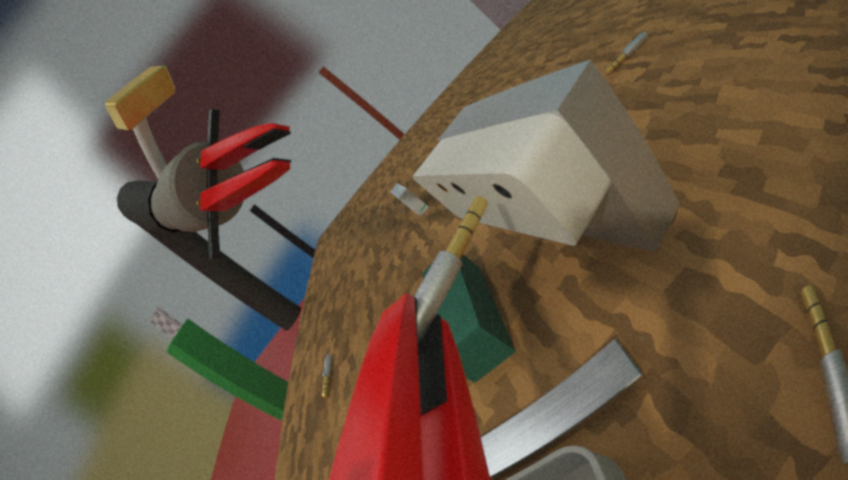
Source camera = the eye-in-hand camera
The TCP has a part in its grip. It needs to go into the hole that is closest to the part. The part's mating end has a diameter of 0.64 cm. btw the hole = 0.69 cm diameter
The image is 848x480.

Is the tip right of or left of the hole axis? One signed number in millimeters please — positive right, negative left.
-4.9

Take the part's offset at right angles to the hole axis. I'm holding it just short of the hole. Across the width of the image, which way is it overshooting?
To the left.

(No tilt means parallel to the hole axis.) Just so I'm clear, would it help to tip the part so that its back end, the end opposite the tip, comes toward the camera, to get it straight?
No

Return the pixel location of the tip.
(482, 199)

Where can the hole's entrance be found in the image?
(502, 191)

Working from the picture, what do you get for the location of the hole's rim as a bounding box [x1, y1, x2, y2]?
[495, 186, 509, 196]

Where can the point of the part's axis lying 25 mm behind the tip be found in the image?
(456, 248)

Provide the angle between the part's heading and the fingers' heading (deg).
44

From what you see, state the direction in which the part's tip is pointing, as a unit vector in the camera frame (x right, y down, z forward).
[0.48, -0.78, 0.39]

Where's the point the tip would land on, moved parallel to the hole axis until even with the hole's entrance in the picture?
(493, 183)

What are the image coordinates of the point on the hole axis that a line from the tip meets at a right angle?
(491, 207)

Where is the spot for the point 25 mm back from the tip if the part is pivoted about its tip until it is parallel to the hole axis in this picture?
(446, 248)

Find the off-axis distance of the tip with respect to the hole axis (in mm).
4.9
